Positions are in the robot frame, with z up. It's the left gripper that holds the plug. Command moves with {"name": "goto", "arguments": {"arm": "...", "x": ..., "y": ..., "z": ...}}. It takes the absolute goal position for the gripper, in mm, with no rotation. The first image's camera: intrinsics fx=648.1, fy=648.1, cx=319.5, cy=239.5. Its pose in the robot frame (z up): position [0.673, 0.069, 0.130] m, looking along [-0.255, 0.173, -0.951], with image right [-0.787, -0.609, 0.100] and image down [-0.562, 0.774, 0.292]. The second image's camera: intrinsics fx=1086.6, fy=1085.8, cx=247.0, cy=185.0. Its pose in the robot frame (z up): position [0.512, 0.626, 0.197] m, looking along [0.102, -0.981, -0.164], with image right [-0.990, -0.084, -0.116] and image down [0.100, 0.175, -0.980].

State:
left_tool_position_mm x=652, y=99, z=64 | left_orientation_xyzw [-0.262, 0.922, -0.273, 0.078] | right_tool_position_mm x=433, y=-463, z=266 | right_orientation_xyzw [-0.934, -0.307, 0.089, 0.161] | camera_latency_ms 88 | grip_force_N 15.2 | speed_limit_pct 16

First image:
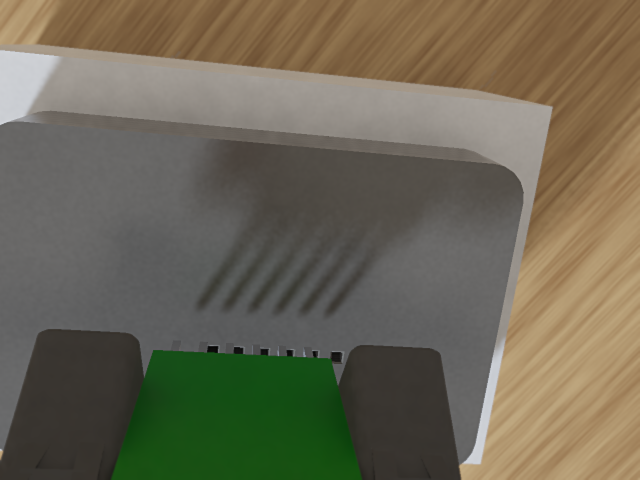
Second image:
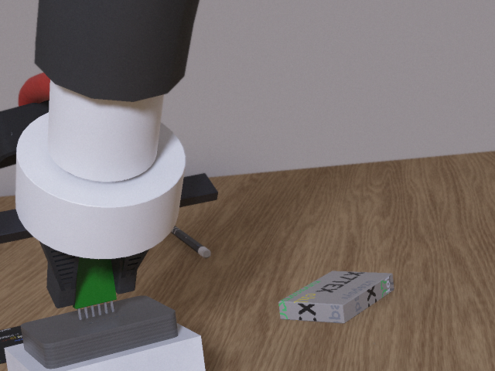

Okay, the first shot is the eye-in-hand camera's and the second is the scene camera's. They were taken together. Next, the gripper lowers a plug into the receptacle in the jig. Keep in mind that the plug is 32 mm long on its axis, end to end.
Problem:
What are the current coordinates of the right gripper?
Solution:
x=433, y=-463, z=266
